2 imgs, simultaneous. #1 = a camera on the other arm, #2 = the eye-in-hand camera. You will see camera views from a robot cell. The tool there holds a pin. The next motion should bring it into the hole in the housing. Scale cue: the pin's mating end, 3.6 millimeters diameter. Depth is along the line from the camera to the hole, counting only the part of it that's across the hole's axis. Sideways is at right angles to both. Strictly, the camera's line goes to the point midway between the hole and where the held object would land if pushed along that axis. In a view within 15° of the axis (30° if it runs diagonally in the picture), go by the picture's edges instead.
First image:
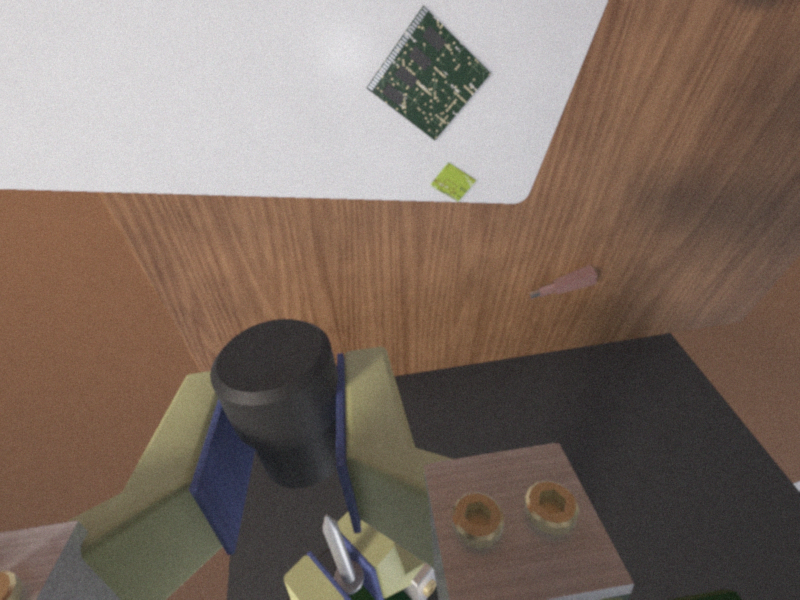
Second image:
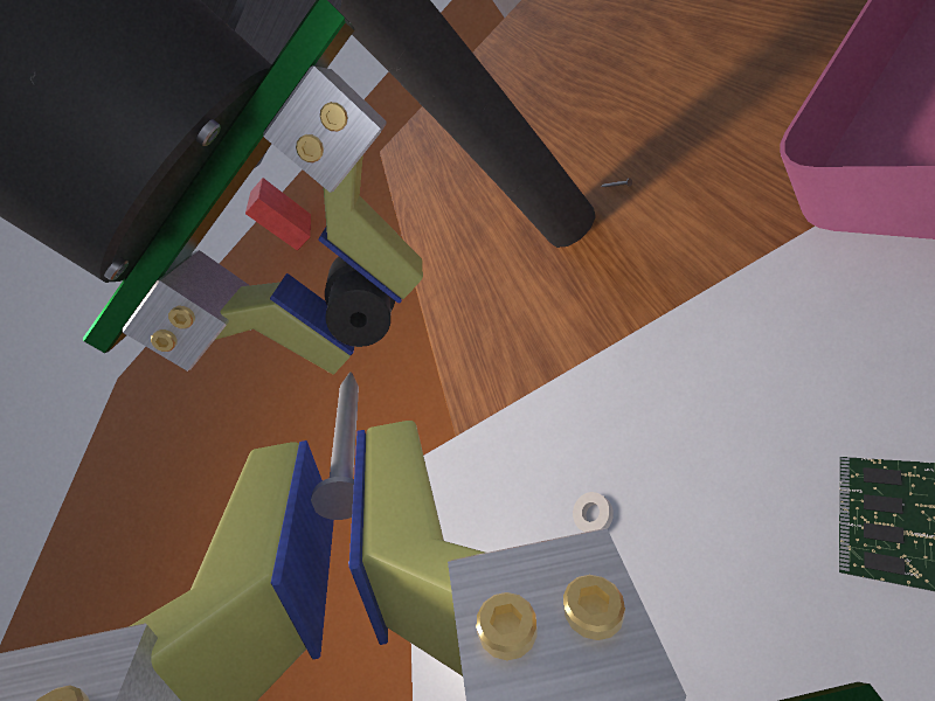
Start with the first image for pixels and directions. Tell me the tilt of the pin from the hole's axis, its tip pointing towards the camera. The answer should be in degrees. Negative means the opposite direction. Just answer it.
0
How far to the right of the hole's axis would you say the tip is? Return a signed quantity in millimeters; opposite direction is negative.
-0.5
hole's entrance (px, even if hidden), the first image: [305, 450]
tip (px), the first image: [326, 515]
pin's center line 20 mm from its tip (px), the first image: [340, 554]
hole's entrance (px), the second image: [358, 320]
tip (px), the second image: [350, 372]
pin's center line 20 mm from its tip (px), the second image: [344, 437]
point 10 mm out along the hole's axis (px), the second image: [356, 340]
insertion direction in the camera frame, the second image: [-0.15, -0.51, 0.85]
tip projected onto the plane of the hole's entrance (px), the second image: [355, 319]
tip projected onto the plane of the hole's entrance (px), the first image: [303, 453]
